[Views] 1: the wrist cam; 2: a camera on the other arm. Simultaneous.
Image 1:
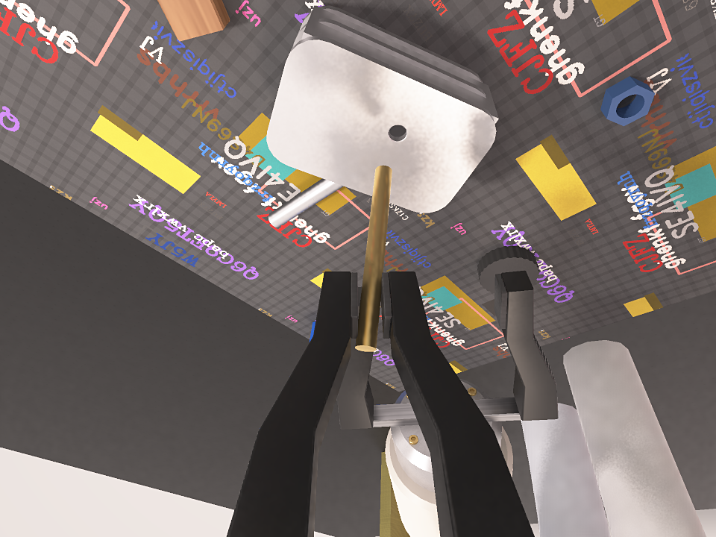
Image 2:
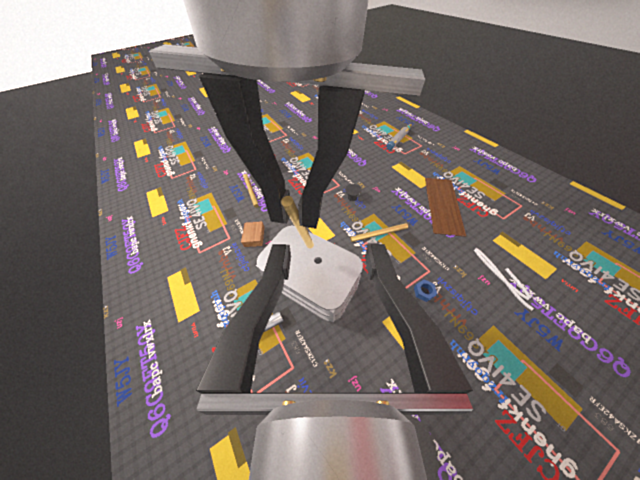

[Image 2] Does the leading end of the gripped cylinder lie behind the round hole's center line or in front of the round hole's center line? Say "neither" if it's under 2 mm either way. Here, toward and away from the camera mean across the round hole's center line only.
neither

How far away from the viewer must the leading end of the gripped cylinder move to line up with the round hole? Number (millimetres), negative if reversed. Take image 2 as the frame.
-0.8

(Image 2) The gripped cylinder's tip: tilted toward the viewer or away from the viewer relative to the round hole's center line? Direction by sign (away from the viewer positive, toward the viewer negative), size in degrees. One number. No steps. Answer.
13

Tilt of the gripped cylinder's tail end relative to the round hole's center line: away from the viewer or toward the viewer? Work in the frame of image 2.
toward
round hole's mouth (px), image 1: (397, 133)
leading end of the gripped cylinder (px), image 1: (383, 171)
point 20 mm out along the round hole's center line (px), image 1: (397, 157)
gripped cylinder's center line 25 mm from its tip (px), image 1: (378, 219)
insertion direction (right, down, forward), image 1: [0.07, -0.74, 0.67]
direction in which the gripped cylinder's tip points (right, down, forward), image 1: [0.11, -0.88, 0.46]
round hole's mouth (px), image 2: (318, 260)
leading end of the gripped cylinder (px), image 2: (310, 244)
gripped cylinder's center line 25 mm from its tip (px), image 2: (304, 234)
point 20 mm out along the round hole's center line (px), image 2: (317, 249)
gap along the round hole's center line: 28.7 mm
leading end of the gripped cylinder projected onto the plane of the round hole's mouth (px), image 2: (312, 260)
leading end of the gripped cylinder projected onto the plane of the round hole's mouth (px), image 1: (385, 135)
